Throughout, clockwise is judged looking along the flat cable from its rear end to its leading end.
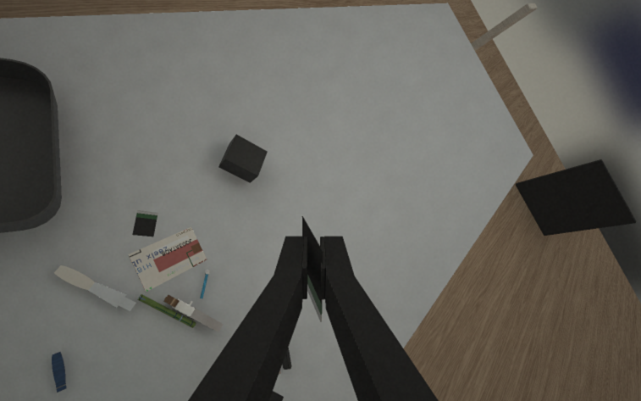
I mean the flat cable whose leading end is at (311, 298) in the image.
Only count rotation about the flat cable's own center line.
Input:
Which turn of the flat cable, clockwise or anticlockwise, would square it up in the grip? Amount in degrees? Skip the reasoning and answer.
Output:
Clockwise, 18.5 deg
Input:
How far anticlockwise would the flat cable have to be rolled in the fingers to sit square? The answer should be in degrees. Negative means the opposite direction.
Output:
-18.5
